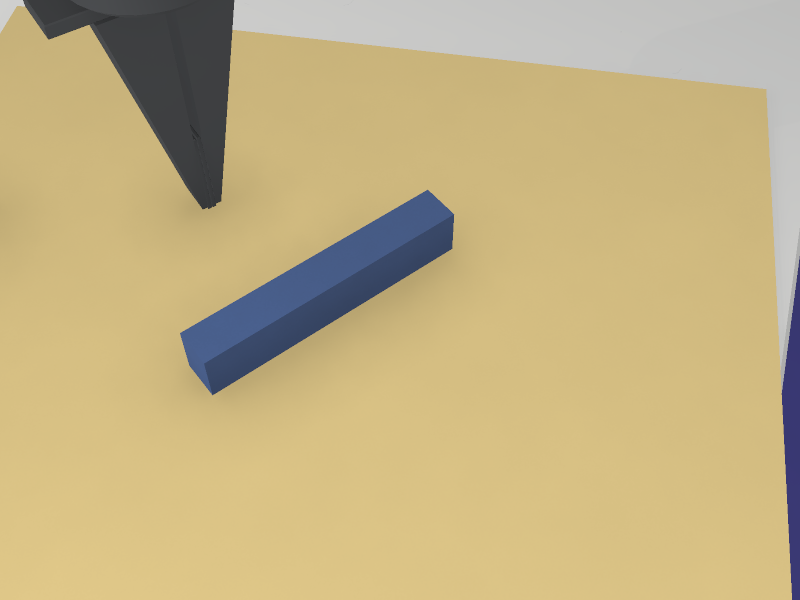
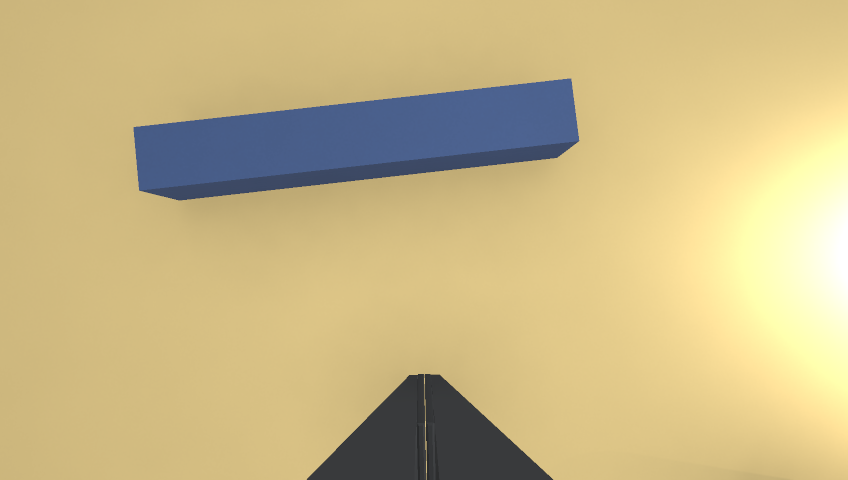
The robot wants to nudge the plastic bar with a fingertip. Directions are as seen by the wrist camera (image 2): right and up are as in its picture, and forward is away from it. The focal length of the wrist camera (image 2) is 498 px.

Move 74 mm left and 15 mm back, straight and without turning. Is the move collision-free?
Yes.
